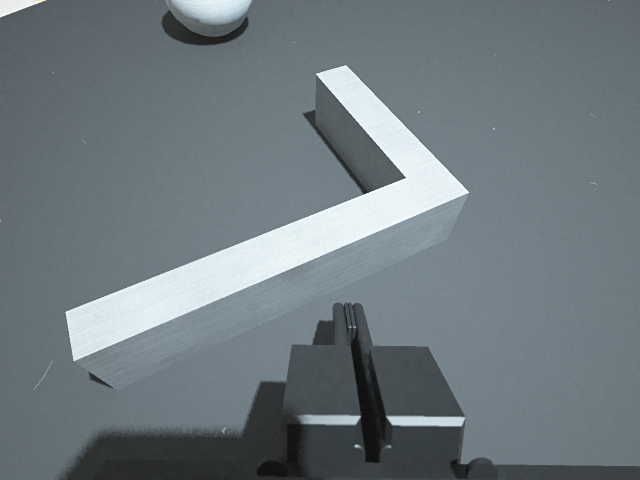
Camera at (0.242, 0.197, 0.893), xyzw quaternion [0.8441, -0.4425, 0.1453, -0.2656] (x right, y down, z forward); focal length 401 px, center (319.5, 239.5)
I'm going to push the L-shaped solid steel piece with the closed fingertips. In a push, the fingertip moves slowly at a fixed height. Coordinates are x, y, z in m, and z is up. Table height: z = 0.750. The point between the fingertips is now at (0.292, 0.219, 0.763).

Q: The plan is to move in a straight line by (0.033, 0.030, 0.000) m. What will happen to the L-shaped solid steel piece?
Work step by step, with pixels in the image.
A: The push goes from (346, 333) to (326, 229).
In the image, it goes mostly up.
The center of mass is at (323, 216).
The push's line passes through the center of mass.
Pushing up, through the center of mass, slides it with almost no turn.
Answer: It slides along with almost no turn.

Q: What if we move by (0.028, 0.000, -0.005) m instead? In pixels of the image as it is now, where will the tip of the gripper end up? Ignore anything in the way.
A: (384, 281)

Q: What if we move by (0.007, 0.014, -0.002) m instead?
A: (322, 299)

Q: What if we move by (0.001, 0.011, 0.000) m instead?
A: (321, 312)
